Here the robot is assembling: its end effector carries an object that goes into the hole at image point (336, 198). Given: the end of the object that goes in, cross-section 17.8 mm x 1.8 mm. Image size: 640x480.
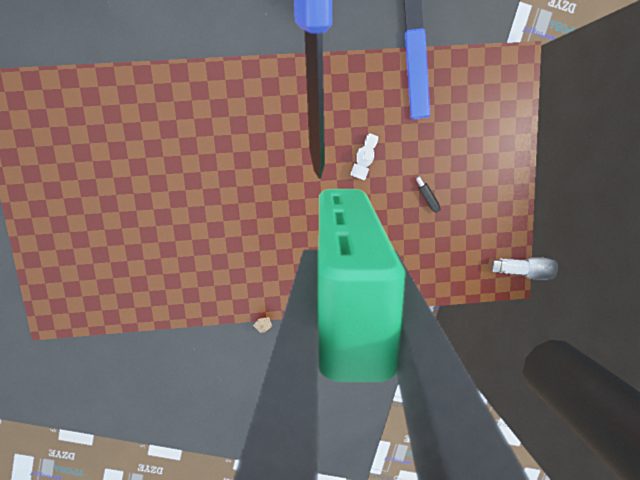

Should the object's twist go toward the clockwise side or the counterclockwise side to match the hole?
clockwise

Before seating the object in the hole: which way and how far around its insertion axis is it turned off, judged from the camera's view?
counterclockwise 15°

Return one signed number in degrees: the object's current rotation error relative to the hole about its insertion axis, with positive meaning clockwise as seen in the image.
-15

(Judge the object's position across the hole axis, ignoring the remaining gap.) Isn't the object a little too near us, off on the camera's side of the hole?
Yes

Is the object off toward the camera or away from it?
toward

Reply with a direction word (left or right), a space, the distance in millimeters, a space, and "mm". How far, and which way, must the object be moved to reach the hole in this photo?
right 8.2 mm

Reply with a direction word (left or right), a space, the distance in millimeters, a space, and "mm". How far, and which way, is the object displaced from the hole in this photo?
left 8.2 mm

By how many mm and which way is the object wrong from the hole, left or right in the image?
8.2 mm left

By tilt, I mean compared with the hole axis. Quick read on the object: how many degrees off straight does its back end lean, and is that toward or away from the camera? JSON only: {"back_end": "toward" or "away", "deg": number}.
{"back_end": "toward", "deg": 14}

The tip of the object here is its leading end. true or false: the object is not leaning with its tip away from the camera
false
